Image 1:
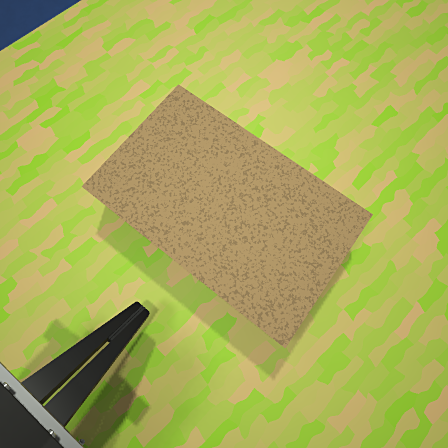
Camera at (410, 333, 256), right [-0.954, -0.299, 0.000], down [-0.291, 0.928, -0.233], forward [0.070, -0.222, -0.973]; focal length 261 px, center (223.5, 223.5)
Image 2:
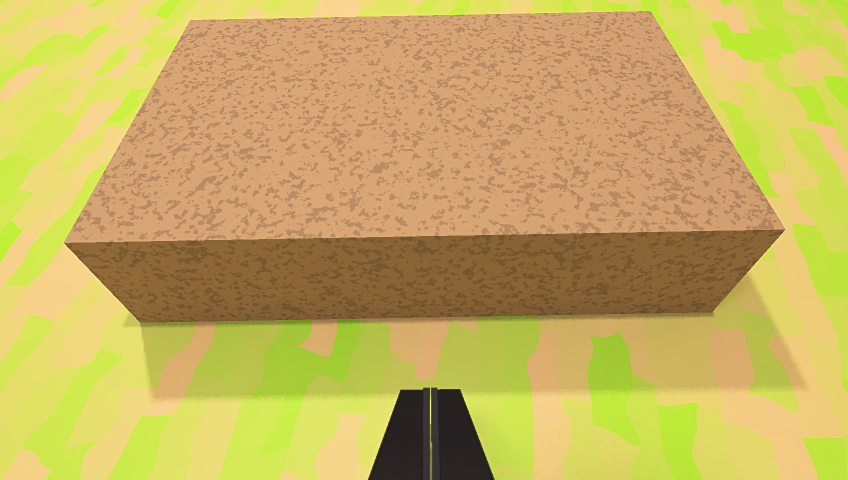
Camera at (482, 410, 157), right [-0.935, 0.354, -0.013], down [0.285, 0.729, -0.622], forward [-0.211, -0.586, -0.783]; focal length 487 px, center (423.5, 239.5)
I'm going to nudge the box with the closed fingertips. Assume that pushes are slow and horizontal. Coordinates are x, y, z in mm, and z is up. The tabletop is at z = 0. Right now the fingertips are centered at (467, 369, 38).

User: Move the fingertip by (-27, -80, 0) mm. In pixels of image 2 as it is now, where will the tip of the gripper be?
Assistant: (420, 165)

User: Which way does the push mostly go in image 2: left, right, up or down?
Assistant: up

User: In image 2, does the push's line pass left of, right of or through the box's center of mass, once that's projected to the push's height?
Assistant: Through it

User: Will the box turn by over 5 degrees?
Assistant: No

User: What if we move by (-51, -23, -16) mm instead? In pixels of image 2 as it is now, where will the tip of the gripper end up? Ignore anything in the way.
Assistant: (551, 296)

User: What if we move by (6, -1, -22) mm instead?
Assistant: (408, 432)
